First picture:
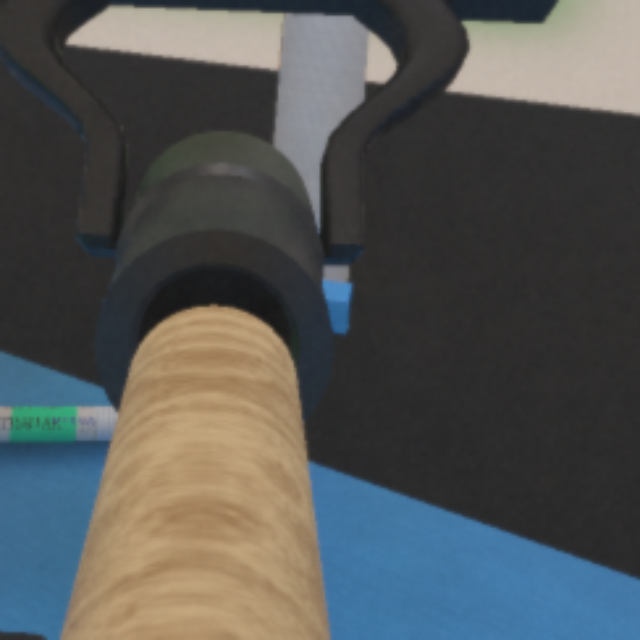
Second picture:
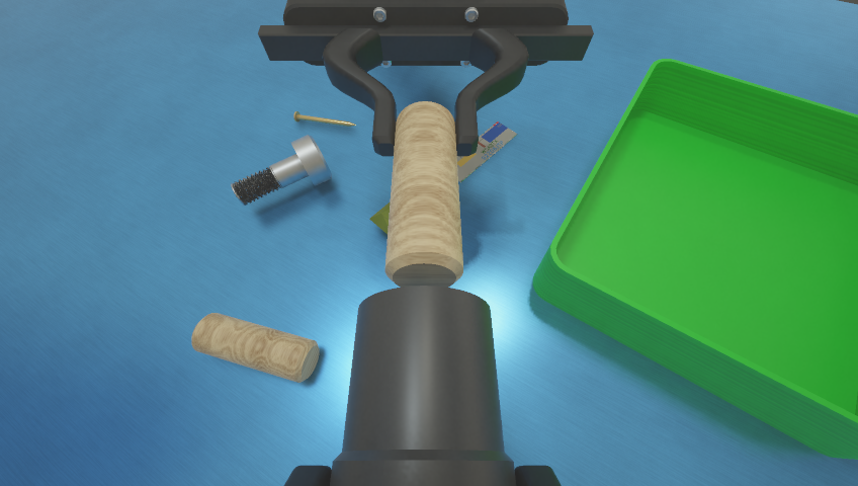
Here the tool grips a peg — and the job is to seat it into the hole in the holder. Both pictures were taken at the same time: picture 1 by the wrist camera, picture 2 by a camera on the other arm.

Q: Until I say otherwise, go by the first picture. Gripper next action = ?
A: It's lined up and straight, so slide it straight in.
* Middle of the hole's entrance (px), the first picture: (214, 346)
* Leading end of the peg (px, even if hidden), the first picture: (213, 380)
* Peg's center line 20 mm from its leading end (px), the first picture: (207, 475)
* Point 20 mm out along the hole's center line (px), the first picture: (209, 426)
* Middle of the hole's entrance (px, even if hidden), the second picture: (424, 313)
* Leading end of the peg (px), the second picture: (424, 278)
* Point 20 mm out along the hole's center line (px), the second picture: (424, 244)
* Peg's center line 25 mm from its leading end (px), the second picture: (424, 202)
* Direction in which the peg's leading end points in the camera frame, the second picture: [0.00, 0.84, -0.54]
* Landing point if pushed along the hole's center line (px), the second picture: (424, 313)
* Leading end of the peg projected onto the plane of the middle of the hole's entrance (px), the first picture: (215, 346)
